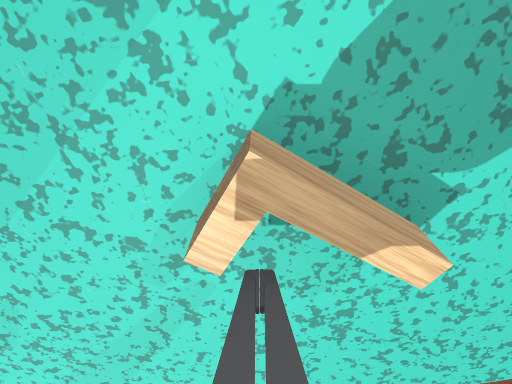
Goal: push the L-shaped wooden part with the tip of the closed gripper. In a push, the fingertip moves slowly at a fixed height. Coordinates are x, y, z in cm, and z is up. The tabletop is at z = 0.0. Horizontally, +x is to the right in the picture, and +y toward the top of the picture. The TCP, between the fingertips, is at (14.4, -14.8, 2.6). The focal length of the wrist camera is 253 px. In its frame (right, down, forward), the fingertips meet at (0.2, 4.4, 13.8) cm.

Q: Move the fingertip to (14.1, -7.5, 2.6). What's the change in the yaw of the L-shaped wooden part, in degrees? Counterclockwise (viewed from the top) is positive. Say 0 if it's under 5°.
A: -38
